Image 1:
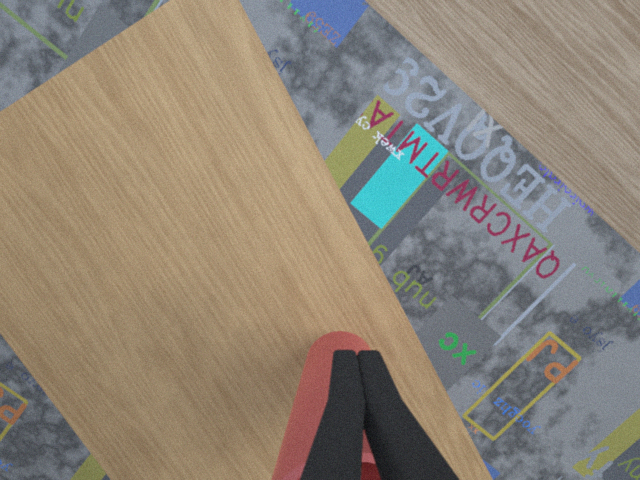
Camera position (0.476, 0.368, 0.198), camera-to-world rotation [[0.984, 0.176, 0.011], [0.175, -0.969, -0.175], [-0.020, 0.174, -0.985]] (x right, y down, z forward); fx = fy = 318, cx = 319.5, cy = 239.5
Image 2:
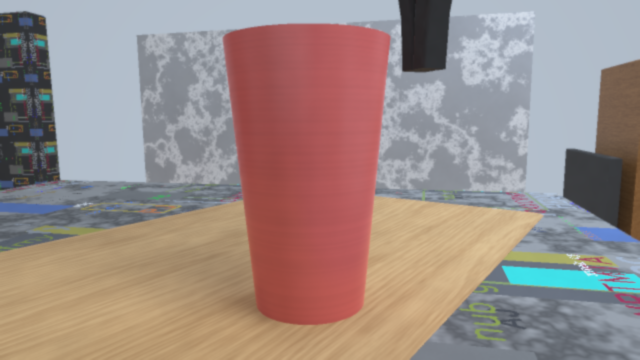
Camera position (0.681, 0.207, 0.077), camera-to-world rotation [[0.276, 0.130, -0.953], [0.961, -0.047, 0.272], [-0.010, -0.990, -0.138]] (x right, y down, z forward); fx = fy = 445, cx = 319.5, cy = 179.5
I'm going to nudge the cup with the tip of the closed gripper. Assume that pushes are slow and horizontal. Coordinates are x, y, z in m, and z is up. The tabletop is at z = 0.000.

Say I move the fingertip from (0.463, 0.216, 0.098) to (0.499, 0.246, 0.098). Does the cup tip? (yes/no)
yes
